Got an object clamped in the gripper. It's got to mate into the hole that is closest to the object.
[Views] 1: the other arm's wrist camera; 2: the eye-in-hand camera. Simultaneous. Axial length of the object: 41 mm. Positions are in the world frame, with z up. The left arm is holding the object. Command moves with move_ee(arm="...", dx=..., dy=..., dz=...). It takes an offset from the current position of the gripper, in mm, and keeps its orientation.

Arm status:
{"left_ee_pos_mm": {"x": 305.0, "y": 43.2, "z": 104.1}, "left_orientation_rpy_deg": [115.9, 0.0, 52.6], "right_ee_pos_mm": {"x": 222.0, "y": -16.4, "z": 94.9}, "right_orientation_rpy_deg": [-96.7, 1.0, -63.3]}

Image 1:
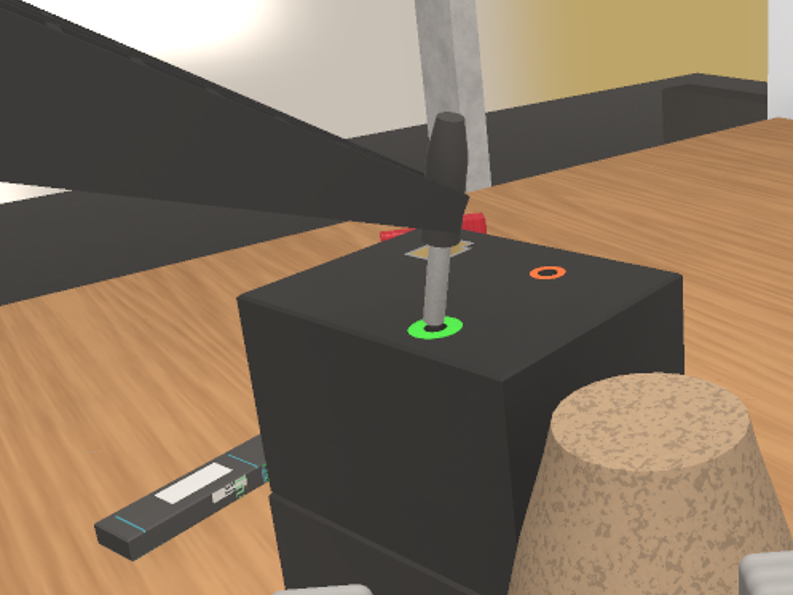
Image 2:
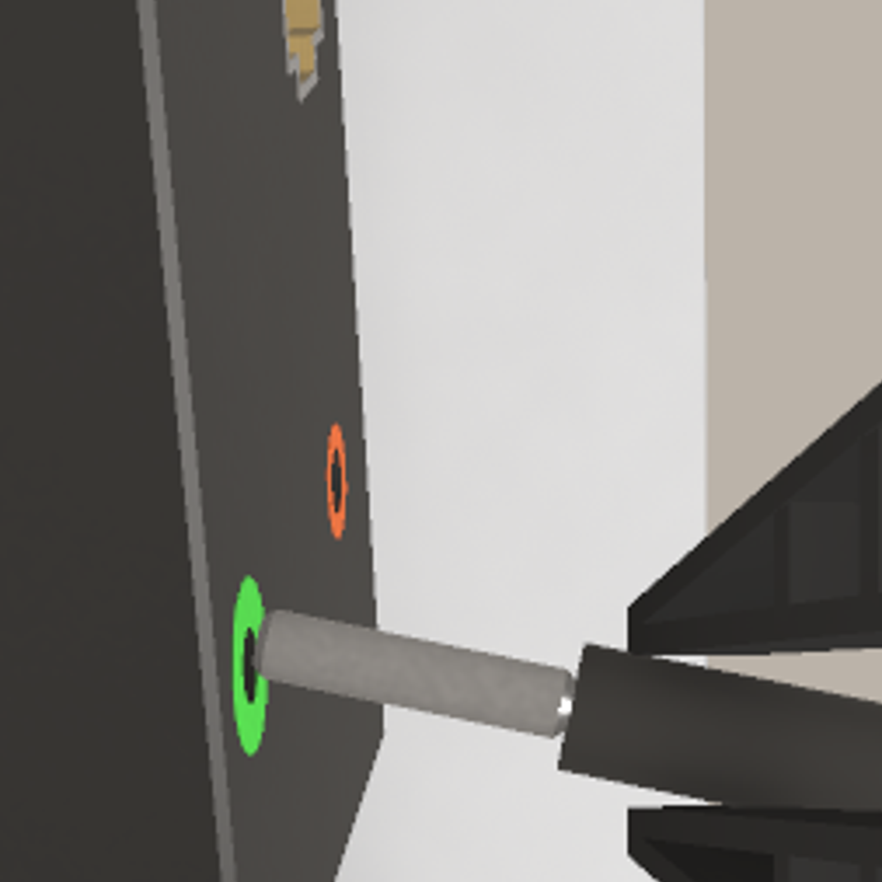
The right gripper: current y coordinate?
-16.4 mm
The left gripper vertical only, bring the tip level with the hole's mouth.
move_ee(arm="left", dx=0.0, dy=0.0, dz=-0.5)
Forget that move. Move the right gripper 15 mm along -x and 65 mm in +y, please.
move_ee(arm="right", dx=-15.0, dy=65.0, dz=0.0)
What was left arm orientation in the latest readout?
[115.9, 0.0, 52.6]
